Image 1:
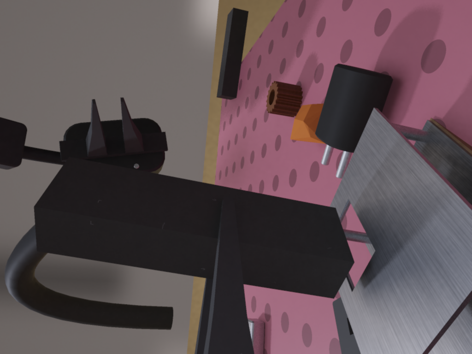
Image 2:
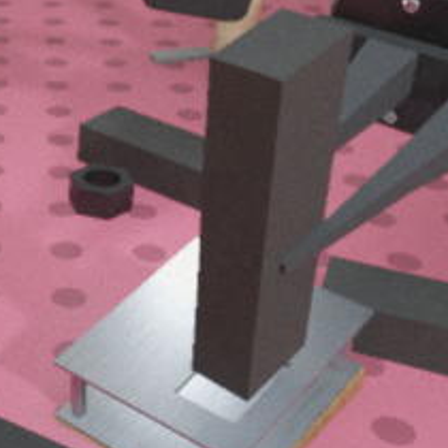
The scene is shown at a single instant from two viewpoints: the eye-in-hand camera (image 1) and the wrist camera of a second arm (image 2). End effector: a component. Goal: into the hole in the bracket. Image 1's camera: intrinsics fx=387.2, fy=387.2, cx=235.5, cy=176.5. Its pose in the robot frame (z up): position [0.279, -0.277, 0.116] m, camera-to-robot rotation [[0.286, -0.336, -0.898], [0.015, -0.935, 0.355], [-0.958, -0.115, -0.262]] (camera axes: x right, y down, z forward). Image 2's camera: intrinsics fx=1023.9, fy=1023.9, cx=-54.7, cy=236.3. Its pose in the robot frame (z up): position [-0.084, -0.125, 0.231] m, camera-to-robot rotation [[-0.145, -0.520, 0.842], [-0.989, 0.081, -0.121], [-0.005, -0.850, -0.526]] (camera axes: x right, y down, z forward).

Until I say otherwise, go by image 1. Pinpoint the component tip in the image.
(334, 251)
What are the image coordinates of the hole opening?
(350, 242)
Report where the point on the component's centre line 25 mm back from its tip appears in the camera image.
(273, 240)
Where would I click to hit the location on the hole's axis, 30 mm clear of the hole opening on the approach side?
(278, 231)
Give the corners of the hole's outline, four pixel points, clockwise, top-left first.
(348, 200), (374, 250), (352, 290), (331, 236)
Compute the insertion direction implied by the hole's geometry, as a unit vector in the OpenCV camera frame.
[0.97, 0.18, 0.16]
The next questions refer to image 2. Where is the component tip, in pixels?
(248, 357)
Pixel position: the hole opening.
(233, 377)
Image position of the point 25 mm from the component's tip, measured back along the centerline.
(254, 296)
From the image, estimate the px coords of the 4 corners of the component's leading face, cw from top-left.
(190, 370), (249, 317), (304, 345), (247, 402)
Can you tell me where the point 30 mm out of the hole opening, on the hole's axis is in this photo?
(241, 303)
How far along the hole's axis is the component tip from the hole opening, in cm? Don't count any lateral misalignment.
0.68 cm
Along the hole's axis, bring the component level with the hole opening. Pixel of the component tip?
(246, 374)
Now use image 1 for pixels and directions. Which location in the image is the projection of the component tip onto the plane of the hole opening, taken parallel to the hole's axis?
(350, 253)
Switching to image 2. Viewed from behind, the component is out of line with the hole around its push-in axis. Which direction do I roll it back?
Counterclockwise
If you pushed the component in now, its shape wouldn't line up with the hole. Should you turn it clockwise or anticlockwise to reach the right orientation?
Turn it anticlockwise.
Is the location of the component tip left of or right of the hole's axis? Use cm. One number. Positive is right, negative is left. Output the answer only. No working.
+0.37
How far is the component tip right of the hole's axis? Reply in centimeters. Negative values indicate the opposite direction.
+0.37
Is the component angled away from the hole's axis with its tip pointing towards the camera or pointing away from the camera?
away
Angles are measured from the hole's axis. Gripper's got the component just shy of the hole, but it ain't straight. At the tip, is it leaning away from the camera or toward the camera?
Away
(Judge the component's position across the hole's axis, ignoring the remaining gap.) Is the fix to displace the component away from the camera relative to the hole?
No
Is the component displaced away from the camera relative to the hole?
Yes
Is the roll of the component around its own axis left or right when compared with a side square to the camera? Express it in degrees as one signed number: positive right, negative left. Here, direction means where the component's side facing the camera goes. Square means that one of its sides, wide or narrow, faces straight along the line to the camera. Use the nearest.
-29.5
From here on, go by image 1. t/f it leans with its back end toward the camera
false
